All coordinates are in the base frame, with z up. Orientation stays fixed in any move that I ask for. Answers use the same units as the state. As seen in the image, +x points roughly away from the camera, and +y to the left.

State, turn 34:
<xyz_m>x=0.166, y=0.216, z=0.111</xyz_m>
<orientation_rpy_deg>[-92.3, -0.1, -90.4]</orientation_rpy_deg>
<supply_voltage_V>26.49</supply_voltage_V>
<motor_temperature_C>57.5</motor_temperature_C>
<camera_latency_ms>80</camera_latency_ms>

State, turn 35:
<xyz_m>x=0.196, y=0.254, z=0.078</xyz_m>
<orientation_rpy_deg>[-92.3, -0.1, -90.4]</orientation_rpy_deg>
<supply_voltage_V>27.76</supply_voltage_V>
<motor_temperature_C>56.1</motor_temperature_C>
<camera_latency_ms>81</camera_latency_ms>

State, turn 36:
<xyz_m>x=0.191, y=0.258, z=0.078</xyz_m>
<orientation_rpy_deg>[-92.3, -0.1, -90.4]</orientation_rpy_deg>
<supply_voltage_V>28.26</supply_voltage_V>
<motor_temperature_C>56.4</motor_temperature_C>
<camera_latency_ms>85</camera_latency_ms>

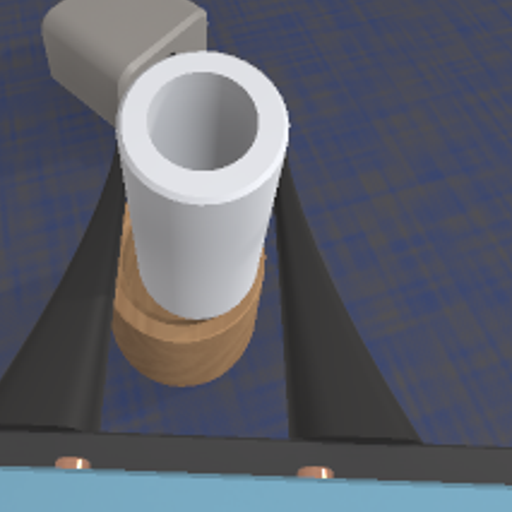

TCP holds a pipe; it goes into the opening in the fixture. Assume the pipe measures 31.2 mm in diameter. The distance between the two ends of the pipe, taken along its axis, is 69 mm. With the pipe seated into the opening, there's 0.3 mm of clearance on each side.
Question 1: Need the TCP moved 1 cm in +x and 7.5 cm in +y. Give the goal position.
x=0.201, y=0.333, z=0.078

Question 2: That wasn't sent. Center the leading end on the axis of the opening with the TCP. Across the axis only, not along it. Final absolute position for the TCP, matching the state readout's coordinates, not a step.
x=0.192, y=0.262, z=0.078

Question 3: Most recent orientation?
[-92.3, -0.1, -90.4]

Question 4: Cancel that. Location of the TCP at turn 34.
x=0.166, y=0.216, z=0.111
